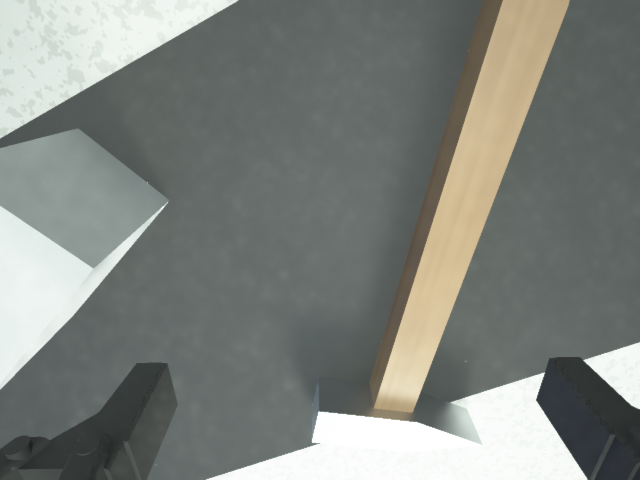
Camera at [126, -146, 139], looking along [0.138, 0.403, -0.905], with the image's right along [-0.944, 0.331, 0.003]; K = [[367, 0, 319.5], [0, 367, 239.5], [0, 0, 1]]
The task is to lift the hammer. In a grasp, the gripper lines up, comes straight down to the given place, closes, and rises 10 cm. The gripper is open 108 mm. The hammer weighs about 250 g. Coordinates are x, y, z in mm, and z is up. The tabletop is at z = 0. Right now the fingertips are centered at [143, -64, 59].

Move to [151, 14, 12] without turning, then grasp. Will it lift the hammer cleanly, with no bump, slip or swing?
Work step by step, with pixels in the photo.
Open fingertips: [270, 423] and [487, 420]
Their height above the table: 12 mm
Way in: clear.
The fingers overlap it by 9 mm from their tips.
Width at the pads: 82 mm
Once gripped, the pads press on it head-on.
Weight: about 250 g
Center of mass: [386, 398], 16 mm horizontally from the middle of where it's gripped
The pads can hold that.
Answer: Yes.
